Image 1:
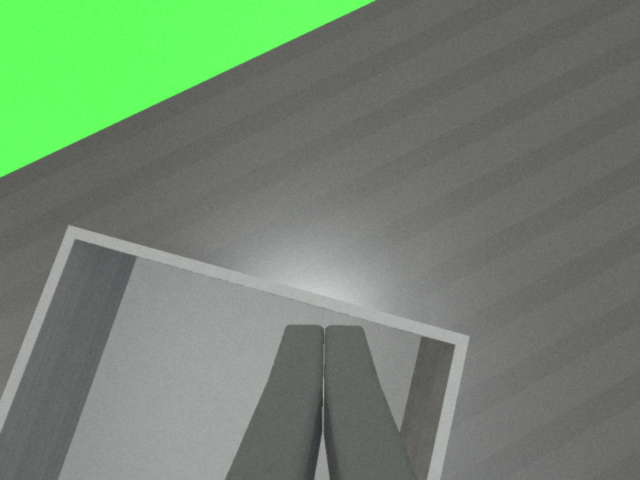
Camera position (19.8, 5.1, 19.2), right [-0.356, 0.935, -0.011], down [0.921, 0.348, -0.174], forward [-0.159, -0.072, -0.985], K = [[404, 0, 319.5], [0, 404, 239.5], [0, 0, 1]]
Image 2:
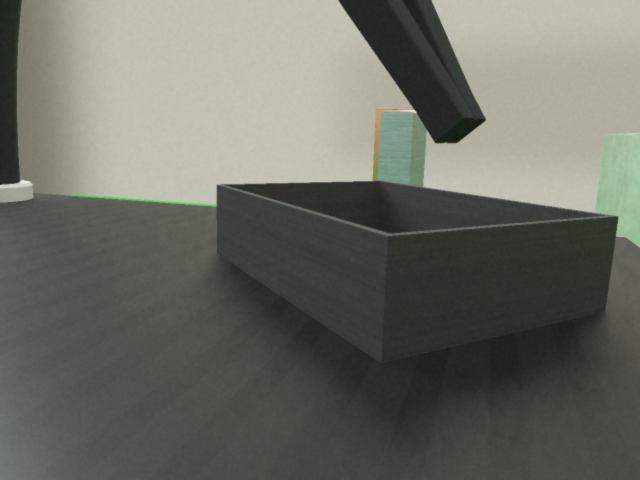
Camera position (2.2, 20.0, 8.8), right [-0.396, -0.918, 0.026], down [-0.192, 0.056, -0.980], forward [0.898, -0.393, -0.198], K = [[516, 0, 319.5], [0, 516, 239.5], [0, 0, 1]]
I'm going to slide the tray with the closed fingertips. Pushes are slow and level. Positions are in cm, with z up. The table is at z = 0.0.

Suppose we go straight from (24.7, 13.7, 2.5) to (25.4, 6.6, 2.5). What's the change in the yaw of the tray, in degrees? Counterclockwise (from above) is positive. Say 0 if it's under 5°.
11
